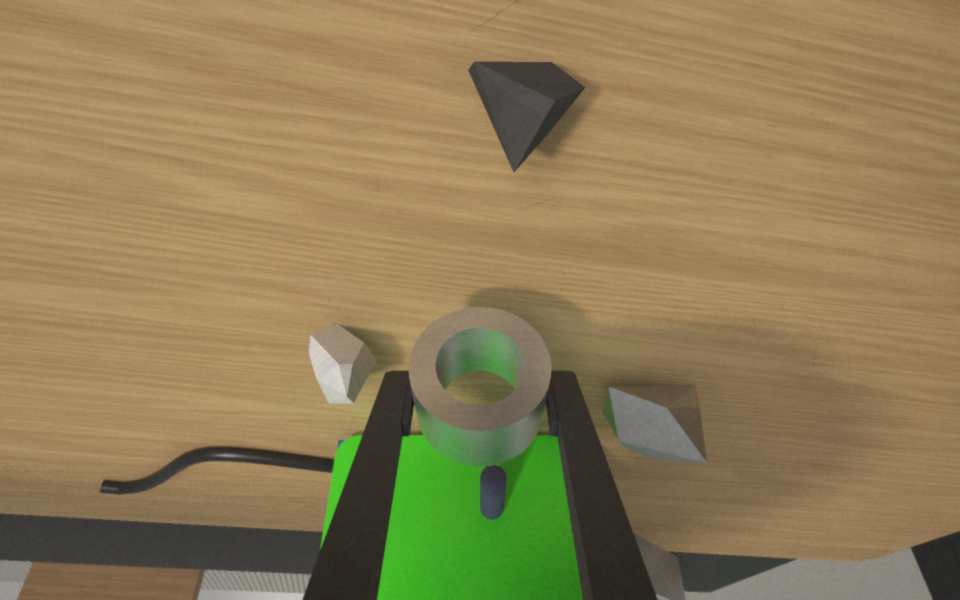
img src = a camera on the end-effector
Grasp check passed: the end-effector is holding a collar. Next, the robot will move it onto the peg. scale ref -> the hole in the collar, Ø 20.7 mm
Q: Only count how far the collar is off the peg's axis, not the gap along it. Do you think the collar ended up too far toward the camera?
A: No
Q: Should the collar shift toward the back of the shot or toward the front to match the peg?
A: Toward the front
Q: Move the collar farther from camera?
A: No
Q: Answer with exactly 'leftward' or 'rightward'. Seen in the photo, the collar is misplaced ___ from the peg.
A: leftward
